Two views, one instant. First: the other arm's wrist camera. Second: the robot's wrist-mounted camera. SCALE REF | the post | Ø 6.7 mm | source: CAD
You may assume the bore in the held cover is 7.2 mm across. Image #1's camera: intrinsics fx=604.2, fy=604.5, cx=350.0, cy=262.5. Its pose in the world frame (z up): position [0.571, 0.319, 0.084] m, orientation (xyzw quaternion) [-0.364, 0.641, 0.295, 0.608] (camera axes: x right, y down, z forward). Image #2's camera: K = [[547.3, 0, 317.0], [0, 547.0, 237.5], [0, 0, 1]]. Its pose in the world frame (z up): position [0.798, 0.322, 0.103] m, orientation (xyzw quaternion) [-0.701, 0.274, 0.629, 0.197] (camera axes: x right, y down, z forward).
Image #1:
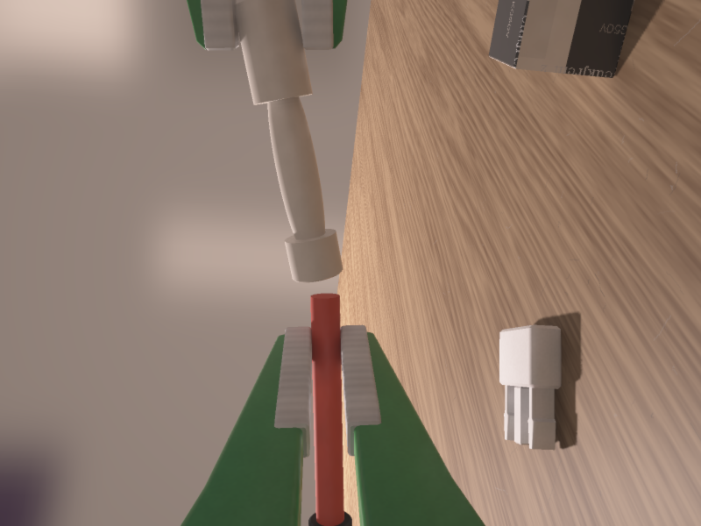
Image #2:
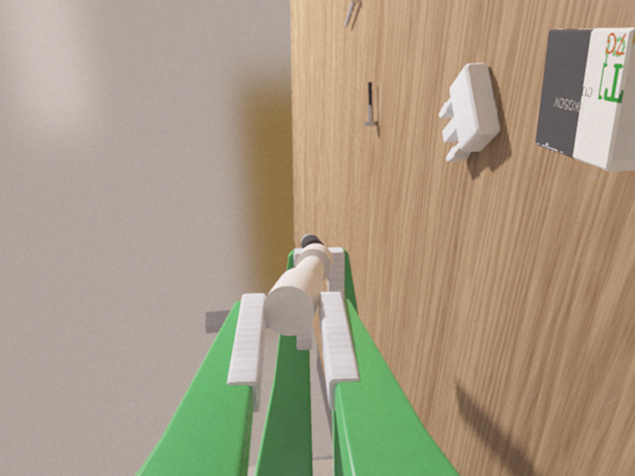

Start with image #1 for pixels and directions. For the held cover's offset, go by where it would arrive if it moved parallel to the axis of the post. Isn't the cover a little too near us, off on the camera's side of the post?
No
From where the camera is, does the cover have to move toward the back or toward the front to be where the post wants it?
front
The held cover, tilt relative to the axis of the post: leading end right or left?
Right
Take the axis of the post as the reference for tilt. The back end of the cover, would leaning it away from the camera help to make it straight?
Yes
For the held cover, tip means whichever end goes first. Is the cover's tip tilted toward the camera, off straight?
No.
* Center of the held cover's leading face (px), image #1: (318, 274)
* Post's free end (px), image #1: (325, 295)
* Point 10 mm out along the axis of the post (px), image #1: (324, 251)
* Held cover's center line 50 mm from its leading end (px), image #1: (272, 44)
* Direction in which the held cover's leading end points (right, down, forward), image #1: [0.17, 0.95, 0.25]
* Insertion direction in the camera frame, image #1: [0.02, 0.99, 0.13]
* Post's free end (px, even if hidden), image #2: (320, 261)
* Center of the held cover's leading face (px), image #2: (316, 260)
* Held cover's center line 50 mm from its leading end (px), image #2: (293, 301)
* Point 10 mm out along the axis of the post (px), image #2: (321, 264)
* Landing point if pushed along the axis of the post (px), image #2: (316, 259)
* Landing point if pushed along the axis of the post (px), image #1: (318, 295)
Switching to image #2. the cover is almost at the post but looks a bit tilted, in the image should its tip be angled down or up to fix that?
its tip should be angled down.
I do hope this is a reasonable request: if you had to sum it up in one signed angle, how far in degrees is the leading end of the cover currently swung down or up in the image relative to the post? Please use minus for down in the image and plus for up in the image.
+7.3°
